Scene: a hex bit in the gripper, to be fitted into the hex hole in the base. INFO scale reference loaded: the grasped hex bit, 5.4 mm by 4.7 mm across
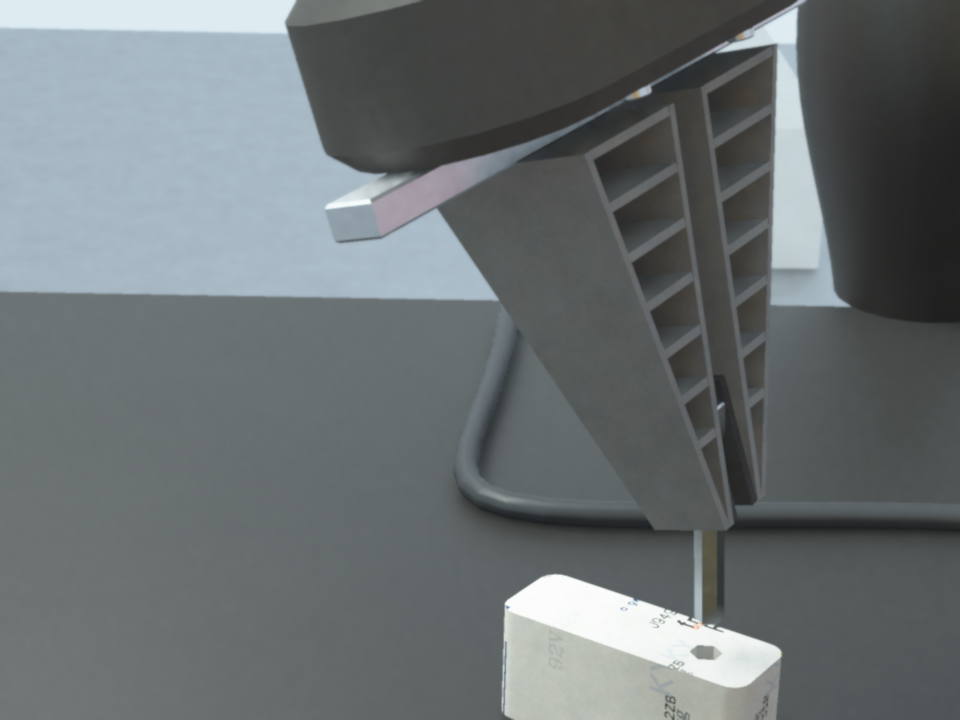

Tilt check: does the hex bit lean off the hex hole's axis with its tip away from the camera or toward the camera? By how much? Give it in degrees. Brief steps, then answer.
Tip at x=709, y=618
10 mm back along its center line: x=709, y=571
If it were straight, that would be at x=712, y=569
The difference has a component of 2.0 px toward the camera
At about 2.51 px/mm, that's 2.0 / 2.51 = 0.8 mm
Its top leans asin(0.8 / 10) = 5° that way, so its tip points away from the camera
Answer: Away, 5°
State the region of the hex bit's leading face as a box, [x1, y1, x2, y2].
[695, 611, 723, 625]
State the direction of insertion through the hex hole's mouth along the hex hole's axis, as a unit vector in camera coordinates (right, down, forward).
[-0.02, 0.93, 0.36]
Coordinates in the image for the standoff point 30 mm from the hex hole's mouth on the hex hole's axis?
x=716, y=504
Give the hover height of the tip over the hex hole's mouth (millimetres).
7.3 mm
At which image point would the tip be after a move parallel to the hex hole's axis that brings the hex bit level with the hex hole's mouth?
x=706, y=654
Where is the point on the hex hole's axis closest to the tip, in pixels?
x=708, y=617
